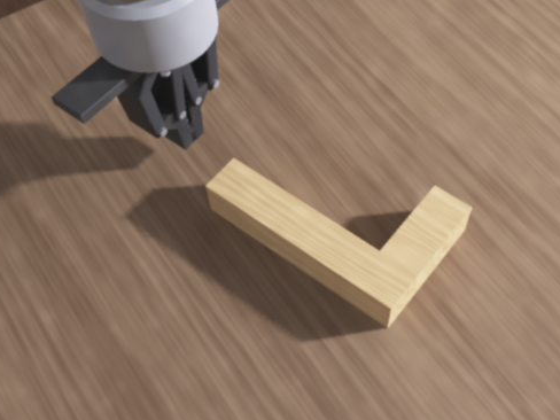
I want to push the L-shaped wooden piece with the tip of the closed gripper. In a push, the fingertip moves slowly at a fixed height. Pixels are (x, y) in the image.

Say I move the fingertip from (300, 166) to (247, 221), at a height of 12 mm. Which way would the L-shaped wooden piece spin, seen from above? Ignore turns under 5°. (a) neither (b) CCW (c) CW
b
